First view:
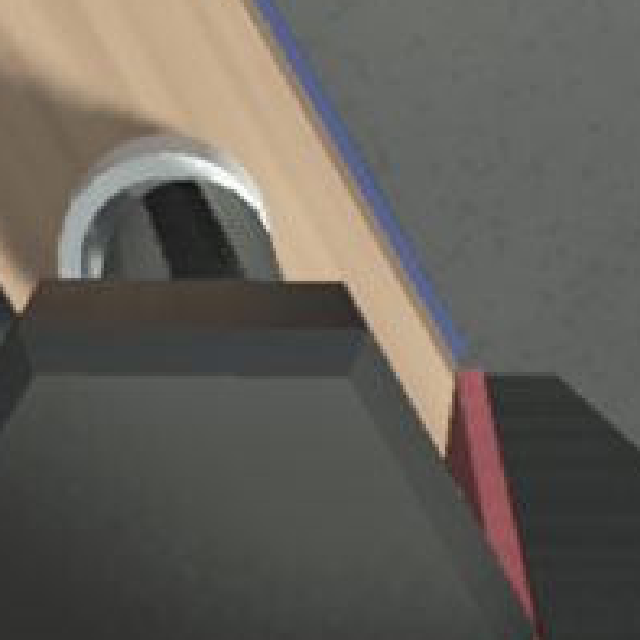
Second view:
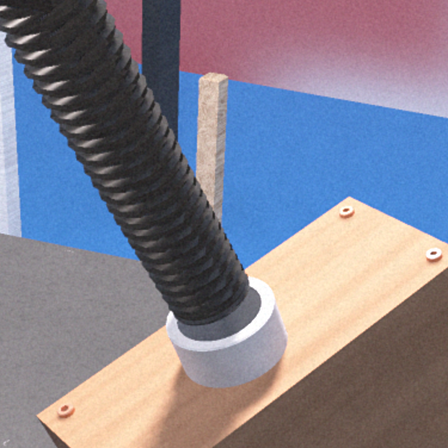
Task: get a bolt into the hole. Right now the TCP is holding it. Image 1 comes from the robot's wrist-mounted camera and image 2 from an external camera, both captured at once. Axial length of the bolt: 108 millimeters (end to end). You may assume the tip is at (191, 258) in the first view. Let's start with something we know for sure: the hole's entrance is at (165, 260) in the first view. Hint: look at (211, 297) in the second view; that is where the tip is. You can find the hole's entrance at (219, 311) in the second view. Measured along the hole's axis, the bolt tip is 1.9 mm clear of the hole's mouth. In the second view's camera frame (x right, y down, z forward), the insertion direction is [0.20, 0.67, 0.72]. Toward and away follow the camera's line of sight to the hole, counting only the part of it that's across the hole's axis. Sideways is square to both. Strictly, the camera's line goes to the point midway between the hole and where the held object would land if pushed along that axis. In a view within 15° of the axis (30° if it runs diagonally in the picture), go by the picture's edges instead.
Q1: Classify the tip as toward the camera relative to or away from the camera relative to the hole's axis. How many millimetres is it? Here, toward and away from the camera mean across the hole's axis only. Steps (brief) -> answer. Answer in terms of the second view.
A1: The second view: tip at (211, 297), hole at (219, 311)
The first view: tip at (191, 258), hole at (165, 260)
Let g be the gap along the axis, d the offset away from the second view's camera, and s the offset to the right in the second view
s ≈ -0.4 mm
In the second view it looks 3.5 mm out along the axis: 0.8 g + 0.59 d = 3.5
In the first view it looks 3.1 mm across the axis (right is positive): 0.98 d + 0.19 s = 3.1
Solving: g = 2.0 mm, d = 3.2 mm
Answer: away, 3.2 mm
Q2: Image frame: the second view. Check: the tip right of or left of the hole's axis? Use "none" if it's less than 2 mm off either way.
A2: none
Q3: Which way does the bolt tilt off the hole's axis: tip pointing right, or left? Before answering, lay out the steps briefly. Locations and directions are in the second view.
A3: Tip at (211, 297)
50 mm back along its center line: (107, 113)
If it were straight, that would be at (130, 104)
The difference has a component of 24.9 px left
At about 5.13 px/mm, that's 24.9 / 5.13 = 4.9 mm
Its rear end leans asin(4.9 / 50) = 6° that way, so its tip points right
Answer: right
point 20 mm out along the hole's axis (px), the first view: (162, 312)
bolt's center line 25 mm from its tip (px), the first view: (191, 302)
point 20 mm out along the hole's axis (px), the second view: (190, 241)
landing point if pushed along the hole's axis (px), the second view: (214, 304)
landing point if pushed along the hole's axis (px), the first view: (191, 253)
